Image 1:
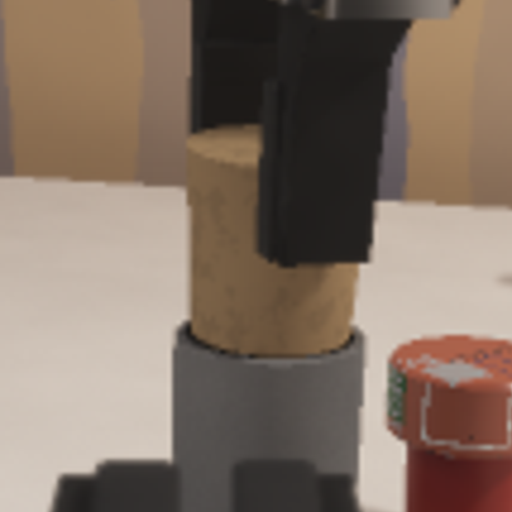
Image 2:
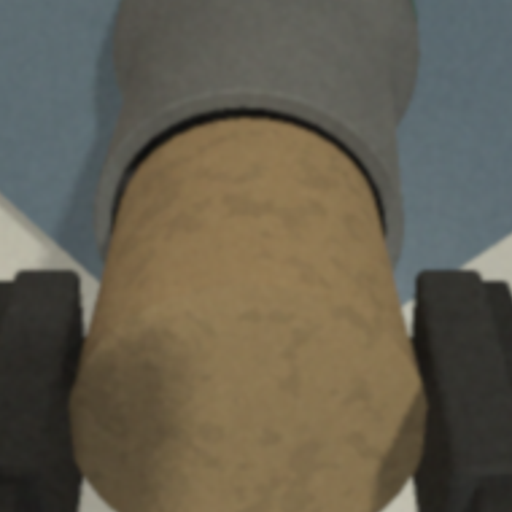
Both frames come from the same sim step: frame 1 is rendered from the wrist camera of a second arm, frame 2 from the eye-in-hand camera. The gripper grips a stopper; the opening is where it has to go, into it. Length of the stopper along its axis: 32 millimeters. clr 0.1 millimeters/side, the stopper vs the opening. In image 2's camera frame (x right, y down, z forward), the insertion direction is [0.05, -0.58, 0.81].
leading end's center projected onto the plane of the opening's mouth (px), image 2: (248, 231)
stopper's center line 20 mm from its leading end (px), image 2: (247, 350)
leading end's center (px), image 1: (270, 328)
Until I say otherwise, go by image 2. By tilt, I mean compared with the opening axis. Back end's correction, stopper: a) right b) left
b
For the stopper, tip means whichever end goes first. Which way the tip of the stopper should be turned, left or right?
It should be turned to the right.
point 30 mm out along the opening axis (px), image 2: (228, 412)
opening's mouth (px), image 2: (247, 231)
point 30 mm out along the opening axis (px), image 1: (276, 159)
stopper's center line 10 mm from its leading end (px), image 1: (273, 273)
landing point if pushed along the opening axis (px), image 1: (270, 333)
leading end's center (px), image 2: (247, 235)
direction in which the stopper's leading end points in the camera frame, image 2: [0.00, -0.59, 0.81]
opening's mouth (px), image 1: (270, 333)
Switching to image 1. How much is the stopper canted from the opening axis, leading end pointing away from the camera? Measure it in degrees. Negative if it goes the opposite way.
3
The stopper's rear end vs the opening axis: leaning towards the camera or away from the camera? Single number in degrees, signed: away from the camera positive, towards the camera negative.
-3
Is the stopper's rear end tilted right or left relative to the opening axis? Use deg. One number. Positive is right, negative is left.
1
